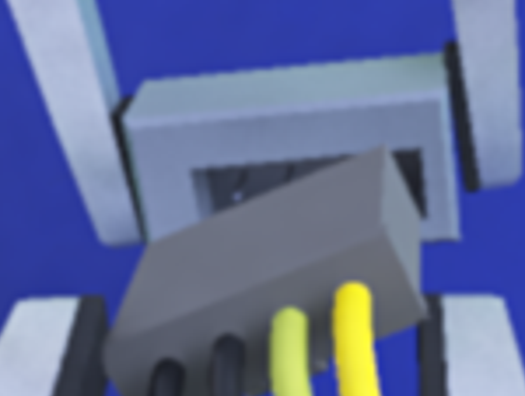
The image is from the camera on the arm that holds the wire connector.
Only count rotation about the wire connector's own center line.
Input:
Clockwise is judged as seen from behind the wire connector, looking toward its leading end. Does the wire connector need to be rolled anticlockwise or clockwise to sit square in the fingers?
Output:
clockwise

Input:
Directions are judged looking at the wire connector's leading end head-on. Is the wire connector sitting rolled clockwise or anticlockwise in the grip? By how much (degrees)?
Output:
clockwise, 24 degrees

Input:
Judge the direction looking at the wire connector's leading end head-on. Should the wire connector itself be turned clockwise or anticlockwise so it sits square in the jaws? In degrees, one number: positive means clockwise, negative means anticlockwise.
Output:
-24
